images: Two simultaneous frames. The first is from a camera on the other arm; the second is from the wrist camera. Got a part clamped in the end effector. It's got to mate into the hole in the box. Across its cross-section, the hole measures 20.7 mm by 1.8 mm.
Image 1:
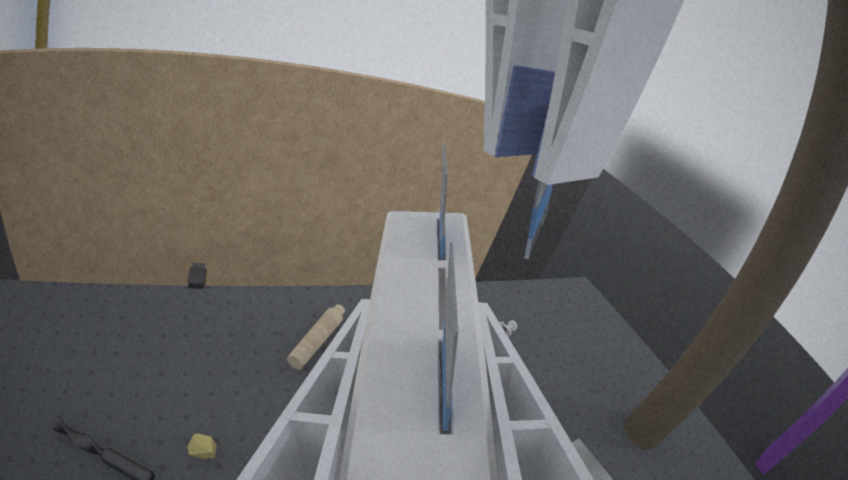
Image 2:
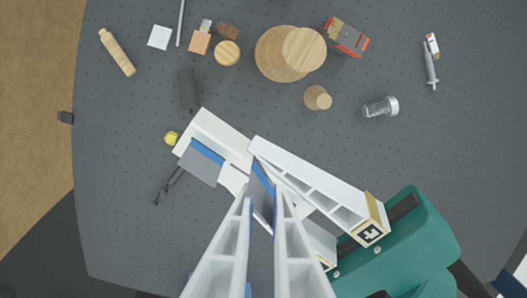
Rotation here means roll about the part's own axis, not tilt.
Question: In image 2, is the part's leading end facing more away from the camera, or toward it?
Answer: Away
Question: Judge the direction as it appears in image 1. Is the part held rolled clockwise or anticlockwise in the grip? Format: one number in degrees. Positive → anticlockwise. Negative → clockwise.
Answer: +31
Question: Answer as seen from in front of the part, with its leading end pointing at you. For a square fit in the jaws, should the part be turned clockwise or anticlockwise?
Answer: Anticlockwise
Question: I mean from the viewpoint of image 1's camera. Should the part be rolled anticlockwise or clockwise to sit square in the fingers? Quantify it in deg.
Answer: Clockwise, 31°
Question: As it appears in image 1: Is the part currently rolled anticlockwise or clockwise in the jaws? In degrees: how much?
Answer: Anticlockwise, 31°
